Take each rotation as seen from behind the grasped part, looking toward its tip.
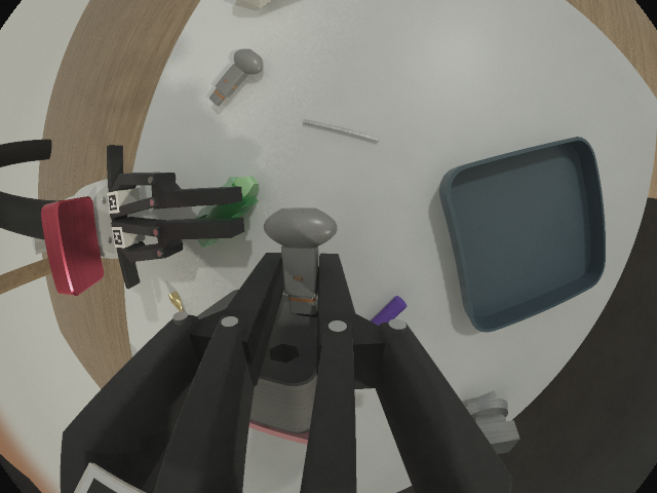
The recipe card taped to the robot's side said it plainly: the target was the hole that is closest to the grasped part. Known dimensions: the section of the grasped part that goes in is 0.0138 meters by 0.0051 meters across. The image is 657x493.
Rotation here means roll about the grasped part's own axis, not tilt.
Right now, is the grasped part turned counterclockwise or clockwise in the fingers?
Clockwise
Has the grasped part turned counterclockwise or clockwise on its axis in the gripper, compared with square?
Clockwise
